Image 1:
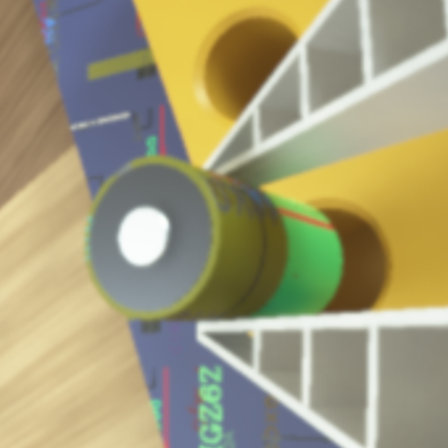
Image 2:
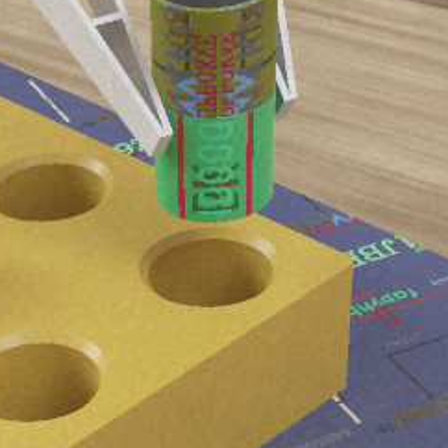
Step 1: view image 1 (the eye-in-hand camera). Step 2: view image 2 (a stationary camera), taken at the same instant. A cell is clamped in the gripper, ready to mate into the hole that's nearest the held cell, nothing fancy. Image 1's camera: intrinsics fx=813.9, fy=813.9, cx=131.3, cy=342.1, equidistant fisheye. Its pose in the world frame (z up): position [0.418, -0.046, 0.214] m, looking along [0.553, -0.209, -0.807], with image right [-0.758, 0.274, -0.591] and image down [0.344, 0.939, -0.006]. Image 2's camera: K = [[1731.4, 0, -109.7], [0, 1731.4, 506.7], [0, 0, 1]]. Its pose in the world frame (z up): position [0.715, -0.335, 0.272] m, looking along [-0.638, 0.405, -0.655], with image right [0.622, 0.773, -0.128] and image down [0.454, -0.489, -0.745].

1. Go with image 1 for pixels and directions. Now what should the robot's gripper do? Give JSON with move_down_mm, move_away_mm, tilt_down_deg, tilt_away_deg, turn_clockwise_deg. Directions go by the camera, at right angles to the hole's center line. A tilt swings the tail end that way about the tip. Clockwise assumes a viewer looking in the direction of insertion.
{"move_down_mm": -0.9, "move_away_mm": -0.6, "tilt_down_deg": 0, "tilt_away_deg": 0, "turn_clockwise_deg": 0}
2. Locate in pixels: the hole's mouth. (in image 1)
(324, 268)
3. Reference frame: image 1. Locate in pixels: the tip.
(284, 263)
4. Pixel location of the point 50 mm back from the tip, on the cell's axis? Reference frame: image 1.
(146, 236)
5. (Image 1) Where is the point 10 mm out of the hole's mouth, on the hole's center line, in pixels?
(307, 264)
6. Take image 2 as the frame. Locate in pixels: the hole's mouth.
(210, 265)
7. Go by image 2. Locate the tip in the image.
(213, 192)
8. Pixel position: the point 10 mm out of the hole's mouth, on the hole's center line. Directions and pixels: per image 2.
(209, 229)
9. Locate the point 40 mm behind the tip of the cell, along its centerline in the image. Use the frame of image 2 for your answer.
(213, 26)
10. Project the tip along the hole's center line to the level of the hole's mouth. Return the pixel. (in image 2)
(214, 266)
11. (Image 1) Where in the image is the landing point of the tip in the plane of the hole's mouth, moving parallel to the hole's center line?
(321, 271)
